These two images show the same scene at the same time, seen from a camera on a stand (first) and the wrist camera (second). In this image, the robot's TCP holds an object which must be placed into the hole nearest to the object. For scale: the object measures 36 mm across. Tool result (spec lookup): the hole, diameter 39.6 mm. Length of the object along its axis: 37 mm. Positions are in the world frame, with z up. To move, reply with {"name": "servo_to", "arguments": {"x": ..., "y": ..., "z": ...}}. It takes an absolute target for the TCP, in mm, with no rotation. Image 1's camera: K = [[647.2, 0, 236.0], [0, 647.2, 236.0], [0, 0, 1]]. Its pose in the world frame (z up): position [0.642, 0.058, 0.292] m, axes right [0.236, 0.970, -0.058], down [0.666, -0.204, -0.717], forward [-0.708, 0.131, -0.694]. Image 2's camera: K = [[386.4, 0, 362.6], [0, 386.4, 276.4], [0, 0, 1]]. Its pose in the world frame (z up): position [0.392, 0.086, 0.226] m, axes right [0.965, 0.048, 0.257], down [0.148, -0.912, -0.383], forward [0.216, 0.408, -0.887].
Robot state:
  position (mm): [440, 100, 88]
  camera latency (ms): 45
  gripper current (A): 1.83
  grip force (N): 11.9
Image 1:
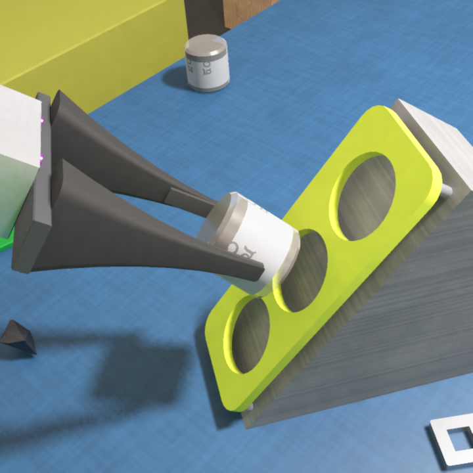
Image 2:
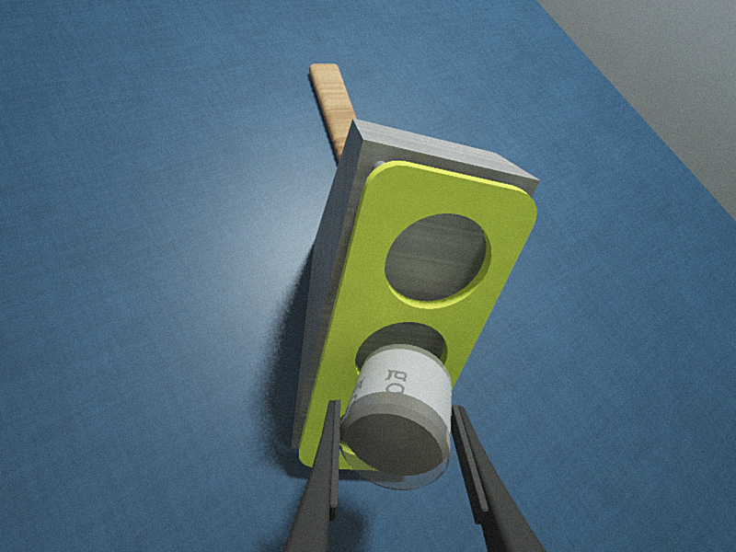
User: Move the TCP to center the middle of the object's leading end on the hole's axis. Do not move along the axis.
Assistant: {"name": "servo_to", "arguments": {"x": 440, "y": 101, "z": 89}}
